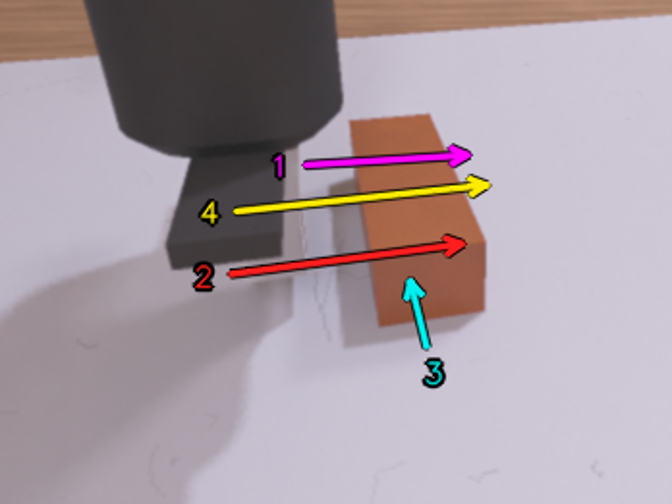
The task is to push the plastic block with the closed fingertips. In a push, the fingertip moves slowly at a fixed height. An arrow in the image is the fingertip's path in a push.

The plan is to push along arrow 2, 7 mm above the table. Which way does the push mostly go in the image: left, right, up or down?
right

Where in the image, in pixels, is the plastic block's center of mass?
(408, 203)

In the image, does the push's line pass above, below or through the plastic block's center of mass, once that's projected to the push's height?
Below it

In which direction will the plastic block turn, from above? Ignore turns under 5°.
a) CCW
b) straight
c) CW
a
